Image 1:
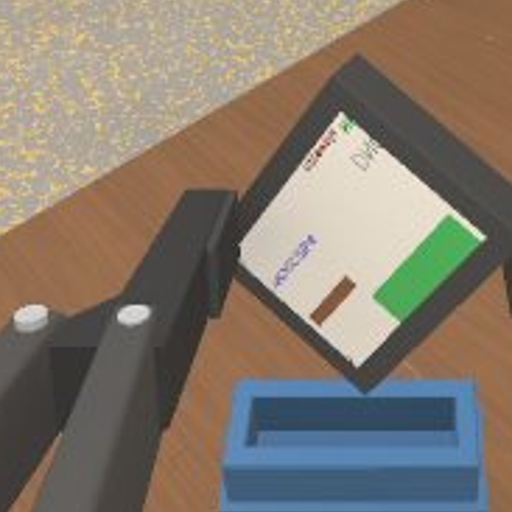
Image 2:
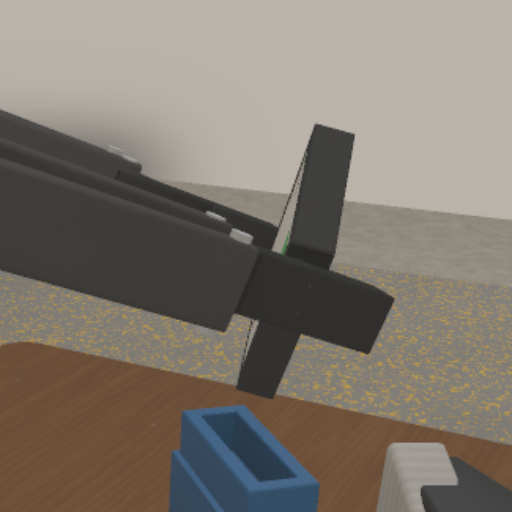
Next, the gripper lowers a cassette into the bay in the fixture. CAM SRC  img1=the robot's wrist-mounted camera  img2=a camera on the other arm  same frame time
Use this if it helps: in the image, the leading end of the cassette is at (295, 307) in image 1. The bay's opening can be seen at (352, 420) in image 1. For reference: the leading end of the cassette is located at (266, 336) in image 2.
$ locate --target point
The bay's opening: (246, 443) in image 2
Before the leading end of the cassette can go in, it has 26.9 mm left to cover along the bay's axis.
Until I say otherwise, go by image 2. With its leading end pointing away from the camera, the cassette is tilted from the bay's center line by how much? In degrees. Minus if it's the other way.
29
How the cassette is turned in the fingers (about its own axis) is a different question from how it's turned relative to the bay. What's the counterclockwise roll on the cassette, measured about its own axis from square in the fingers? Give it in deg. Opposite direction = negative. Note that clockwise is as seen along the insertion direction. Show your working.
Across its leading end, its midline runs from (250, 332) to (282, 340)
Square in the fingers, that would run from (250, 338) to (281, 334)
So it's rolled about 27° clockwise
Final answer: -27
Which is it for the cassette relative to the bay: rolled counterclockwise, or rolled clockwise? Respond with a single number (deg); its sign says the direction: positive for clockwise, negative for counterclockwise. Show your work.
Across its leading end, its midline runs from (250, 332) to (282, 340)
Matched to the bay, that would run from (250, 338) to (281, 335)
So it's rolled about 27° clockwise
Final answer: 27
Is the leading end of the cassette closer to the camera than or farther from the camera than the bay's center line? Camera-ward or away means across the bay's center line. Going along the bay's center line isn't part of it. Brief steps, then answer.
Image 2: leading end at (266, 336), bay at (246, 443)
Image 1: leading end at (295, 307), bay at (352, 420)
Let g be the gap along the axis, d the offset away from image 2's camera, and s the offset to the right in image 2
s ≈ 3.1 mm
In image 2 it looks 30.1 mm out along the axis: 0.91 g + 0.42 d = 30.1
In image 1 it looks -10.2 mm across the axis (right is positive): -0.86 d + 0.51 s = -10.2
Solving: g = 26.8 mm, d = 13.7 mm
Final answer: Farther
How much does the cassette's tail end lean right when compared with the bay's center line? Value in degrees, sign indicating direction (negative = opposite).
11
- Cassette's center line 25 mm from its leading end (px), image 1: (354, 239)
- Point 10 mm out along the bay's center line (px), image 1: (351, 393)
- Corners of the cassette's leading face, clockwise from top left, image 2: (261, 279), (292, 287), (270, 398), (237, 389)
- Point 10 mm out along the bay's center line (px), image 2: (248, 410)
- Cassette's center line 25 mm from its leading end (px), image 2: (290, 274)
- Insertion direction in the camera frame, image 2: [-0.03, 0.89, 0.45]
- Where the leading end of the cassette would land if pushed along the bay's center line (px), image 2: (258, 424)
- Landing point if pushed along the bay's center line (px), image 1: (303, 385)
